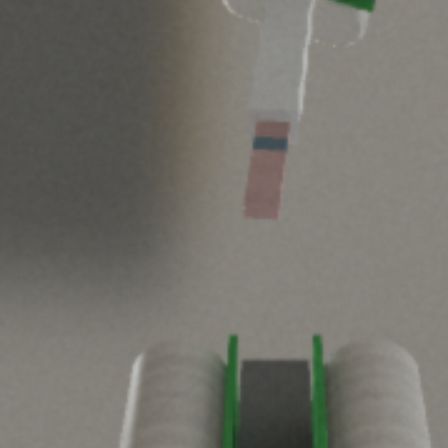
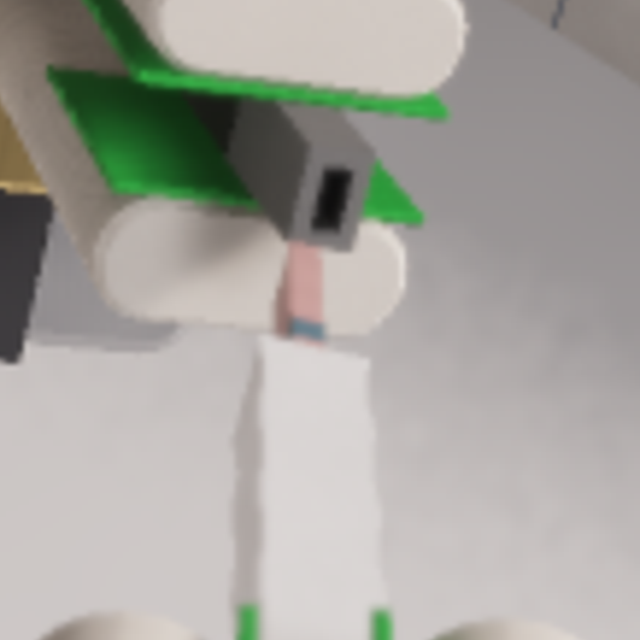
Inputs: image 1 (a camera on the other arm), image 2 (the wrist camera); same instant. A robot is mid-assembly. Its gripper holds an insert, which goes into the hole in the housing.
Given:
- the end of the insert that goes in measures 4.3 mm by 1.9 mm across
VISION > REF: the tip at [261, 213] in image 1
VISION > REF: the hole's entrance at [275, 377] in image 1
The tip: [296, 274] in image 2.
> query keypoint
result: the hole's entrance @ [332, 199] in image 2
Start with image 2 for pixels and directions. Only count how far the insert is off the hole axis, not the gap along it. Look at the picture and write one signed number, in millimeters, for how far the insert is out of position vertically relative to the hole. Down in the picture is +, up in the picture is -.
-3.6 mm
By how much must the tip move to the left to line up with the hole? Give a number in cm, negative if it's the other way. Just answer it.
-0.78
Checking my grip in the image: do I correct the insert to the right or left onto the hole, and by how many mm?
Right, 7.8 mm
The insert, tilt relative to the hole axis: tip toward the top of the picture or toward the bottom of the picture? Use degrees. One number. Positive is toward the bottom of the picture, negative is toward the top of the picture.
-2
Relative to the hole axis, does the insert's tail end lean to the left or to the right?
left
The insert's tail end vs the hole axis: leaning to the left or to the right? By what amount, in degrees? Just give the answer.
left, 16°
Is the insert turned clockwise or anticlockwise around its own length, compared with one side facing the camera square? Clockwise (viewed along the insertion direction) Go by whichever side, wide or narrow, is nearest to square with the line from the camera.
clockwise
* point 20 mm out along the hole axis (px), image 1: [275, 260]
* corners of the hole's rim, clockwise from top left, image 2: [324, 166], [354, 169], [339, 233], [309, 230]
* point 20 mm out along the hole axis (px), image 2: [431, 330]
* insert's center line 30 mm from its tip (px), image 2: [304, 561]
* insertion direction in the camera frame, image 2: [-0.27, -0.21, 0.94]
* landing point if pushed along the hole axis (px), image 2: [220, 163]
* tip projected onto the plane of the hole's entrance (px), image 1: [259, 312]
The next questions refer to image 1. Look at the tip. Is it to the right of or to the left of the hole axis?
left
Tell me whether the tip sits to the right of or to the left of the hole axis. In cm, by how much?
left, 0.18 cm
